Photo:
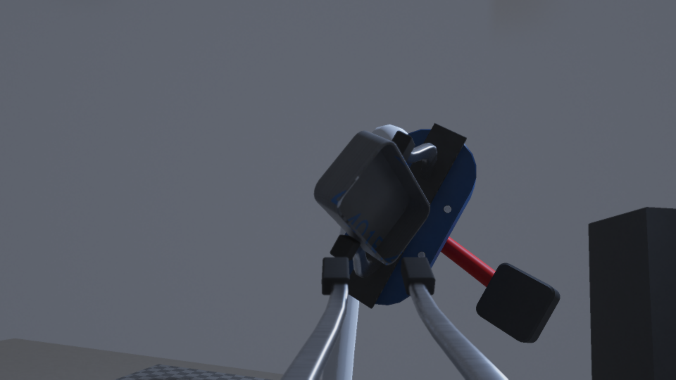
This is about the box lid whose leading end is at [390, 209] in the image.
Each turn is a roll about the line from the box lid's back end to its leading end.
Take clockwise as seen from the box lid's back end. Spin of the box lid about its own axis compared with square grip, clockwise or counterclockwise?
Counterclockwise
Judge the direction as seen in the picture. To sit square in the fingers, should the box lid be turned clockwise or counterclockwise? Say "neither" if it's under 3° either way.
Counterclockwise
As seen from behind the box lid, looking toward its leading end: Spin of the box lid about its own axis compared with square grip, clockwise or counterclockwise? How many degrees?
Counterclockwise, 14°
